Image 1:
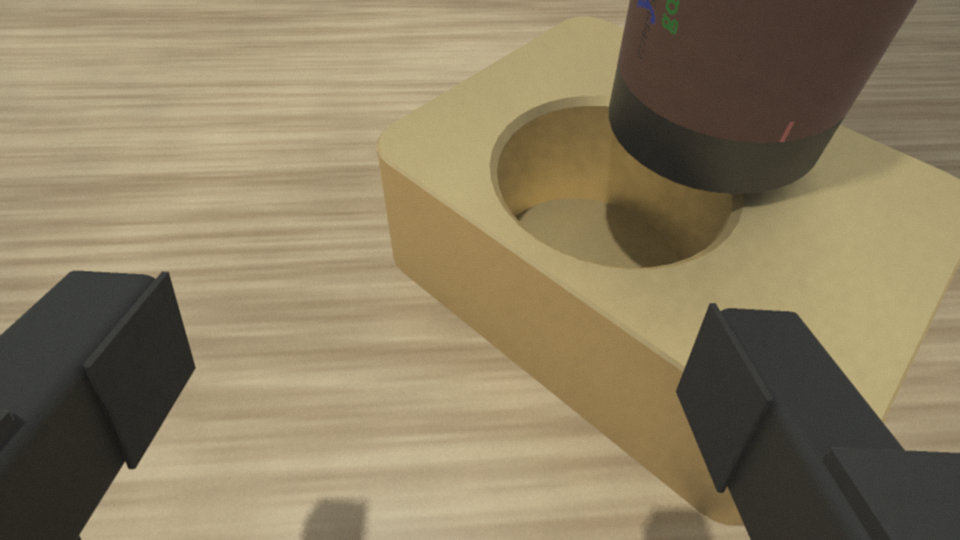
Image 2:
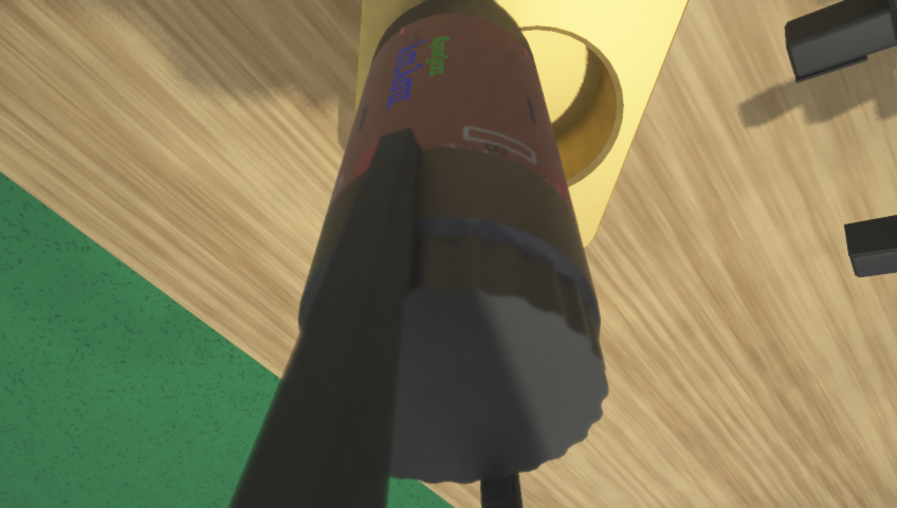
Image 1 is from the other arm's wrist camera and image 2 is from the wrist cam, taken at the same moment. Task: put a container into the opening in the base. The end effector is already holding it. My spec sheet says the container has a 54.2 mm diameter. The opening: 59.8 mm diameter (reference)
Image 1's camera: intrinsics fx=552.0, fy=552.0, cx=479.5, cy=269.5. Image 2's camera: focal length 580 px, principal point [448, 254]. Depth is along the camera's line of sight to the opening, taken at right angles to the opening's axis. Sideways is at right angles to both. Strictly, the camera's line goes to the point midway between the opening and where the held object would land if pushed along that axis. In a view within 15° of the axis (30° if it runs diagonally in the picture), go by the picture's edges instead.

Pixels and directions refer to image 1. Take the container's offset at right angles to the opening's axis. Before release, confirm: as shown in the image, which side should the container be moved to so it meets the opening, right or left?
Left
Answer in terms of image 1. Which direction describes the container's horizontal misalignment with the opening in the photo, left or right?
Right
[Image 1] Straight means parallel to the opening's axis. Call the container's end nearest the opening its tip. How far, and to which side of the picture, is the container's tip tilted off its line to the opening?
2° to the right
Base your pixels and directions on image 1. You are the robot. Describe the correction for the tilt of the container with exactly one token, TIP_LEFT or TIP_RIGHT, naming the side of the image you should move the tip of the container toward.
TIP_LEFT
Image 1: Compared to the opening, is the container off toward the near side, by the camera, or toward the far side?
Toward the far side, 24.1 mm.
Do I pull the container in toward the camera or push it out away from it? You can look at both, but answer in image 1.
Pull it in toward the camera, 24.1 mm.
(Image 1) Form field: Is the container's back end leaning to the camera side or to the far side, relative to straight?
The back end leans 2° to the camera side.
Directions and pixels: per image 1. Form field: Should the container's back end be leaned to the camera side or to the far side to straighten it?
The back end should be leaned 2° to the far side.
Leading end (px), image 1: [709, 126]
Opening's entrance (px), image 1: [614, 170]
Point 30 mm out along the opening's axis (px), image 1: [646, 63]
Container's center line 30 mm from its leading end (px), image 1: [752, 17]
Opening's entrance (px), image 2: [530, 119]
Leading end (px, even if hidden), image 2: [453, 81]
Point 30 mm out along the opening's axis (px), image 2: [535, 161]
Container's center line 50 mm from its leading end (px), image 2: [452, 158]
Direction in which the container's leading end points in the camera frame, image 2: [0.01, -0.64, 0.77]
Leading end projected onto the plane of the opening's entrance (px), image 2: [453, 77]
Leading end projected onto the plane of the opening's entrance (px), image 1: [705, 136]
